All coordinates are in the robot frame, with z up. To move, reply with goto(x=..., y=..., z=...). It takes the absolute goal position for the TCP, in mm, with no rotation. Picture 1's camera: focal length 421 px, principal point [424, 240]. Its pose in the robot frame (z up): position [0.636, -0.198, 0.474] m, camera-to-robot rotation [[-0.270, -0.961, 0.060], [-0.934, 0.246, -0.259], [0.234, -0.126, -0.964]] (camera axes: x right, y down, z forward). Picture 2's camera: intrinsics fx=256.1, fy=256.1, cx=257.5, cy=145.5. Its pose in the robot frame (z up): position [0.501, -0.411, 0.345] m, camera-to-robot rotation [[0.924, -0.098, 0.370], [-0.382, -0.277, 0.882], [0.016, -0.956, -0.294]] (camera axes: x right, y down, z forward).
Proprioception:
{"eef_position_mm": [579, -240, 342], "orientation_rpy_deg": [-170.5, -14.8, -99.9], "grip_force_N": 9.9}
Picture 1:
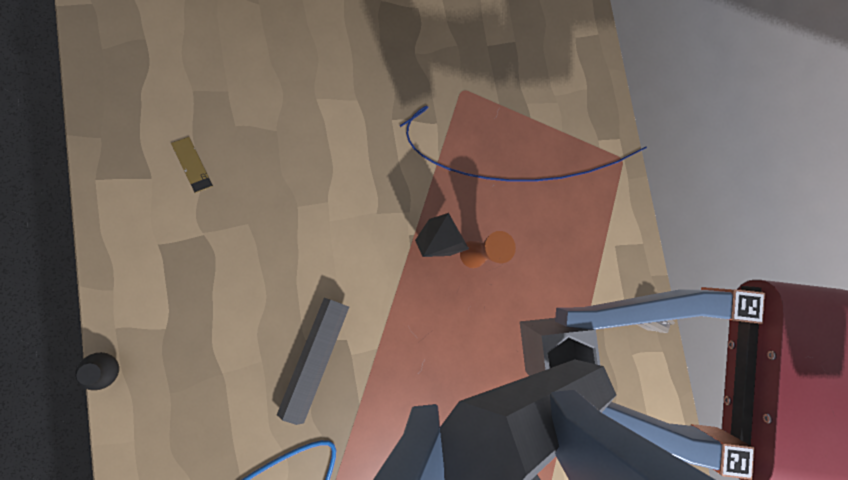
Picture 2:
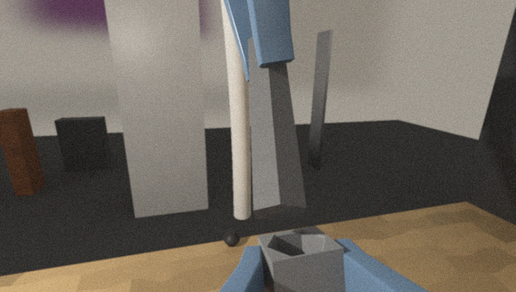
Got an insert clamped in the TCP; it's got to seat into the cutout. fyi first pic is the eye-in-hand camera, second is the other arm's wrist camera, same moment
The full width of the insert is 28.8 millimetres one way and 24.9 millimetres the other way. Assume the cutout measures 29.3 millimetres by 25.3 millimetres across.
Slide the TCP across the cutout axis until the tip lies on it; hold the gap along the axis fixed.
goto(x=587, y=-241, z=342)
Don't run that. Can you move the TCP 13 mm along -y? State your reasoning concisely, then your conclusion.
Now at [579, -240, 342]
Move by [0, -13, 0]
x: 579 + 0 = 579
y: -240 - 13 = -253
z: 342 + 0 = 342
So: goto(x=579, y=-253, z=342)
